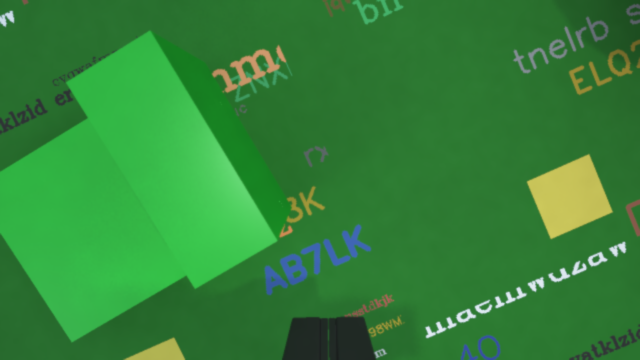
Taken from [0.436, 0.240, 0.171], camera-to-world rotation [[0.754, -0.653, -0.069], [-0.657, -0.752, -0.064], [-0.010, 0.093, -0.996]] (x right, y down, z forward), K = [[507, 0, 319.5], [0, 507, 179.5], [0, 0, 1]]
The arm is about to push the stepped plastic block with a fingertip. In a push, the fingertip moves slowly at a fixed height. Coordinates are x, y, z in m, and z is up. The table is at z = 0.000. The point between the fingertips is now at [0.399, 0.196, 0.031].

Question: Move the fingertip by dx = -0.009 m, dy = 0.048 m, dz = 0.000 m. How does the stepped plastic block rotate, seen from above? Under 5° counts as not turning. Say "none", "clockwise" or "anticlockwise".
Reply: none
